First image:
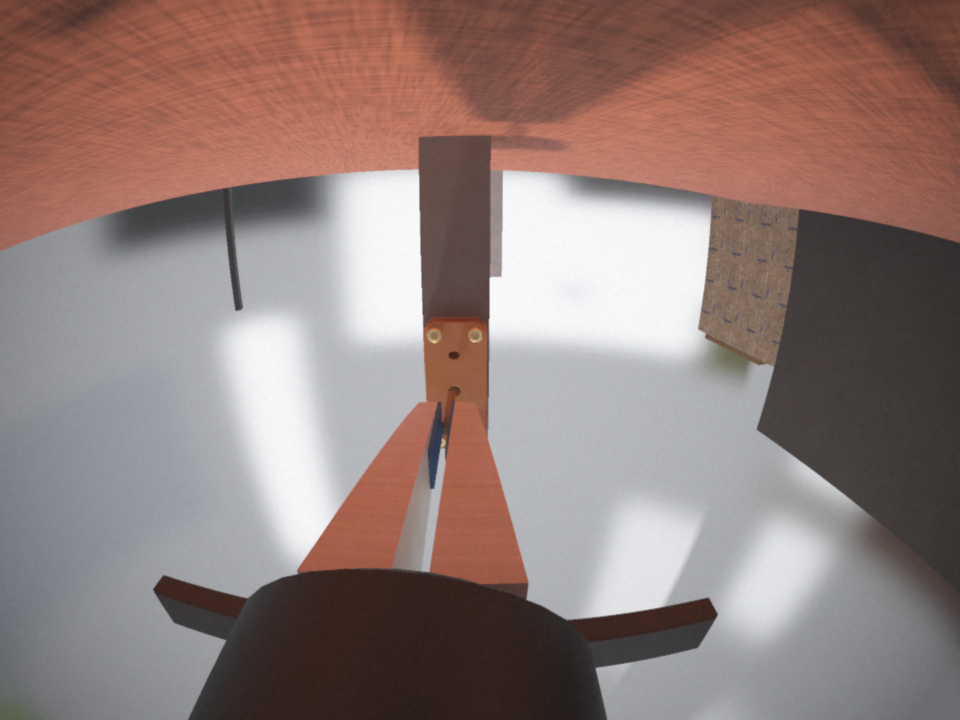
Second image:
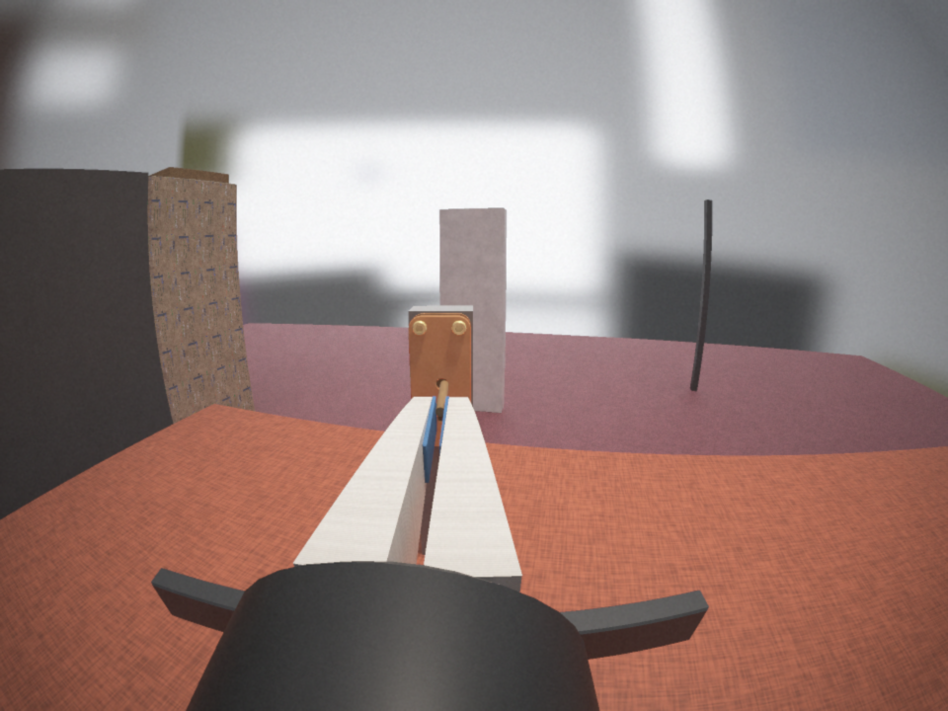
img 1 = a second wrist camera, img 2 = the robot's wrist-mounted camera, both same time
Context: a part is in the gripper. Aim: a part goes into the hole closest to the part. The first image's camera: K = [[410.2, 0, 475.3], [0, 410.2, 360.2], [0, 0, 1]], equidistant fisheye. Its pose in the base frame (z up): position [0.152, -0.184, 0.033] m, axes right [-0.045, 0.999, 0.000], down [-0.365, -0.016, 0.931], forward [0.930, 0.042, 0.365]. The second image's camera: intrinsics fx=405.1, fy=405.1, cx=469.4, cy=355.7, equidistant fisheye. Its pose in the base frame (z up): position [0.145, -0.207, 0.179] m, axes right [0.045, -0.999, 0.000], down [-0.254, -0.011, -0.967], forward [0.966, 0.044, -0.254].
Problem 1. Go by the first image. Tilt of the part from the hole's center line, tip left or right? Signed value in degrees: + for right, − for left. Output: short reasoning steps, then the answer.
Tip at (451, 394)
30 mm back along its center line: (446, 426)
If it were straight, that would be at (447, 426)
The difference has a component of 0.9 px left
At about 2.48 px/mm, that's 0.9 / 2.48 = 0.4 mm
Its rear end leans asin(0.4 / 30) = 1° that way, so its tip points right
=> +1

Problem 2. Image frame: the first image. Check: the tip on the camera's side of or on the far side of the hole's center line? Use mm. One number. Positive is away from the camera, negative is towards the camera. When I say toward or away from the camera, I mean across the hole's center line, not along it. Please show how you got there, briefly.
The first image: tip at (451, 394), hole at (454, 391)
The second image: tip at (444, 384), hole at (441, 384)
Let g be the gap along the axis, d the offset away from the first image's camera, and s the offset to the right in the first image
s ≈ -1.3 mm
In the first image it looks 1.6 mm out along the axis: 0.44 g + 0.9 d + 0.01 s = 1.6
In the second image it looks 0.0 mm out along the axis: 0.33 g - 0.94 d + 0.08 s = 0.0
Solving: g = 2.3 mm, d = 0.7 mm
=> +0.7
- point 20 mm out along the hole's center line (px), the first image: (452, 411)
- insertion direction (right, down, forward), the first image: [0.00, -0.36, 0.93]
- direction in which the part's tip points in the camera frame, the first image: [0.01, -0.36, 0.93]
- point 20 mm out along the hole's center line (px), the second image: (438, 399)
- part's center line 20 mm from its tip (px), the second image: (442, 399)
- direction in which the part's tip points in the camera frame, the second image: [-0.01, -0.25, 0.97]
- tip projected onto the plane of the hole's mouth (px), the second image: (444, 383)
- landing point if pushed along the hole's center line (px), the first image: (451, 392)
